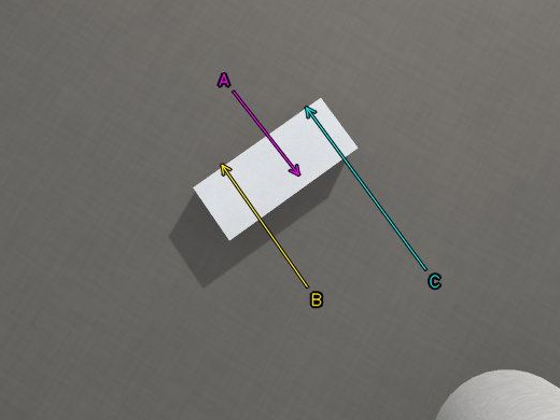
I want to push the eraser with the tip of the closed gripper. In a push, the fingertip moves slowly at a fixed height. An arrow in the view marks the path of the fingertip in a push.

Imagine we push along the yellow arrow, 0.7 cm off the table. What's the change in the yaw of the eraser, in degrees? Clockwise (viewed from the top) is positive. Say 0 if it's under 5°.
43

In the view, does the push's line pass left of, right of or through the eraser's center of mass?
Left of it

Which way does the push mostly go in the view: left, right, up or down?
up

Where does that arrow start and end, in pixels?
From [307, 287] to [222, 165]
